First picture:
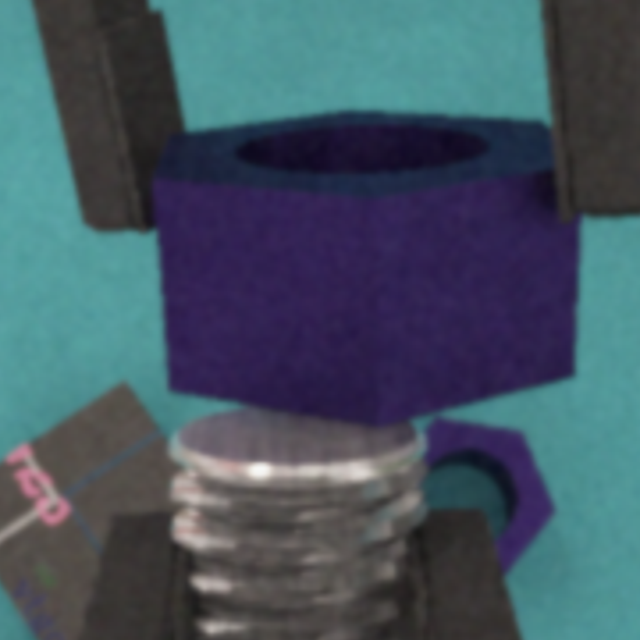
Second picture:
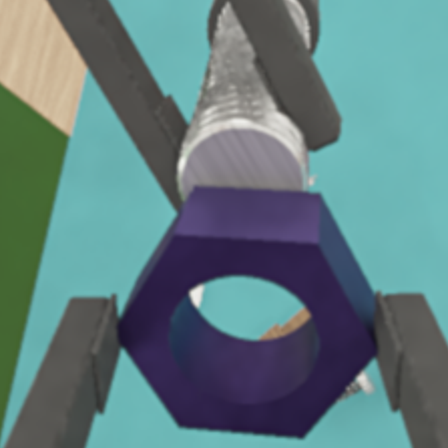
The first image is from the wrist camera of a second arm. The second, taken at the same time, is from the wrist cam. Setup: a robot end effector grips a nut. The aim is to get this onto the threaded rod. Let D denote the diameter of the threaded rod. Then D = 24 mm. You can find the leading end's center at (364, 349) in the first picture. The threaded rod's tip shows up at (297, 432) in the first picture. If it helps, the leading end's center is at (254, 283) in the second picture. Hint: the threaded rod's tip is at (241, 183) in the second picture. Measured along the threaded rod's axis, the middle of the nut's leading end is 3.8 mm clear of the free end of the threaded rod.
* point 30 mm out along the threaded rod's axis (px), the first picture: (292, 90)
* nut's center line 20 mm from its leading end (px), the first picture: (361, 151)
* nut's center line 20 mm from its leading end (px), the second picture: (243, 341)
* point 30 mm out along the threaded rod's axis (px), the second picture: (228, 281)
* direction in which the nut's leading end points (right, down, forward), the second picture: [0.14, -0.48, 0.86]
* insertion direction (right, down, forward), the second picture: [0.10, -0.58, 0.81]
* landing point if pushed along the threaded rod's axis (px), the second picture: (255, 271)
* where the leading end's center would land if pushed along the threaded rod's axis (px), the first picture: (364, 386)
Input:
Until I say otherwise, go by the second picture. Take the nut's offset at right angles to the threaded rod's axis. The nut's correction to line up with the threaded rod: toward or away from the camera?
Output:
Toward
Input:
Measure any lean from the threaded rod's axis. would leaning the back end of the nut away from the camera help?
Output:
yes
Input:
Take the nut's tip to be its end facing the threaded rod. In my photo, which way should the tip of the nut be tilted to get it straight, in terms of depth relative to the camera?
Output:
Toward the camera
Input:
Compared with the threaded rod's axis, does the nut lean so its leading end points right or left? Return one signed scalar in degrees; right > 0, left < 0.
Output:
3
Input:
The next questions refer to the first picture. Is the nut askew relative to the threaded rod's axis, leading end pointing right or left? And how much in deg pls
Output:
right, 1°
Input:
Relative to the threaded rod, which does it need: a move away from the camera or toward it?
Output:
toward
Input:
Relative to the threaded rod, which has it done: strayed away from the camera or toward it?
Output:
away
